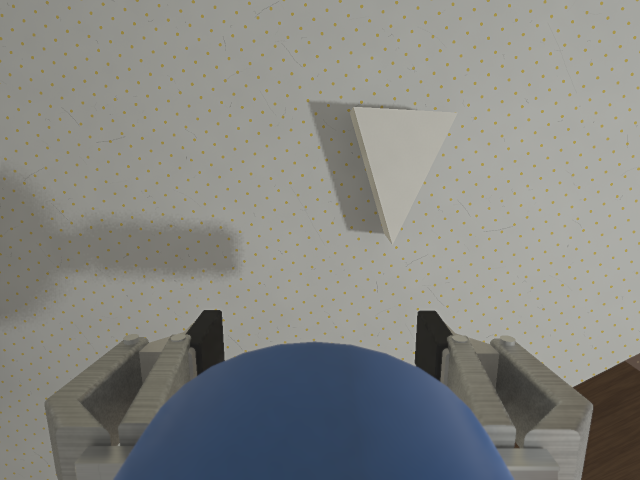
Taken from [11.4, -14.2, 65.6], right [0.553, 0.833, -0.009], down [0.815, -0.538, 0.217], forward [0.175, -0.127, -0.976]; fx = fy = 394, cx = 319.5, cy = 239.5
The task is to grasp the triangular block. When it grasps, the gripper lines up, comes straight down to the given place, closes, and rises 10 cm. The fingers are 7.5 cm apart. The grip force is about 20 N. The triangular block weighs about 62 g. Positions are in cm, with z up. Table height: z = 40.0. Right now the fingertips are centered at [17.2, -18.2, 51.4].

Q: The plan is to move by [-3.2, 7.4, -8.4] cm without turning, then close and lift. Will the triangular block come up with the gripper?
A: Yes.

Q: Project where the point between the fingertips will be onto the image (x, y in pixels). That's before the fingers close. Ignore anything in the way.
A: [399, 158]

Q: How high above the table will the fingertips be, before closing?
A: 2.9 cm

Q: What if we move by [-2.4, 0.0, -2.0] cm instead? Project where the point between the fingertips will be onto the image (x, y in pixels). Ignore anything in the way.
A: [289, 273]

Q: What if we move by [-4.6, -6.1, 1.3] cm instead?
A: [108, 341]

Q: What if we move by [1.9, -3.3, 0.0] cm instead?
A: [279, 414]

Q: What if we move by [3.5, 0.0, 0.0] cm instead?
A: [367, 404]

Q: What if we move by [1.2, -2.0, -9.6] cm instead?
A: [305, 299]

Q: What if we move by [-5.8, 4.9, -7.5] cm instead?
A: [337, 143]

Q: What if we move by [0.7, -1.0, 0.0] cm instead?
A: [307, 363]
